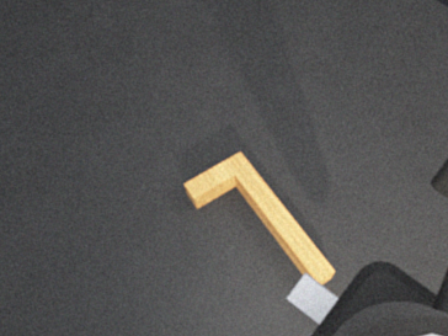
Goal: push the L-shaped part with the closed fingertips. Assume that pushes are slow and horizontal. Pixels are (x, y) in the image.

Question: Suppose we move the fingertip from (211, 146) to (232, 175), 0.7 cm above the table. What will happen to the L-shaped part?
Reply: It slides along with almost no turn.
